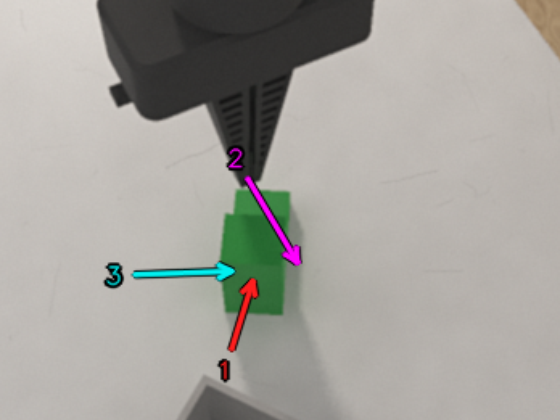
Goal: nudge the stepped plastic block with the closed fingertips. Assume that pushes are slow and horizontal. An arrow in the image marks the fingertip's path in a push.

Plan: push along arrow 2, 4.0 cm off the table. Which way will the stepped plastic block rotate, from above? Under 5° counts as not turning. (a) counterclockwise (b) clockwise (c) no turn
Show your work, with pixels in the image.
The push goes from [247, 178] to [297, 262].
In the image, it goes mostly down.
The center of mass is at [255, 256]. Projected to the push's height, it's at [255, 241].
The push's line passes right of the center of mass.
Pushing down, right of the center of mass, turns it clockwise.
Answer: b
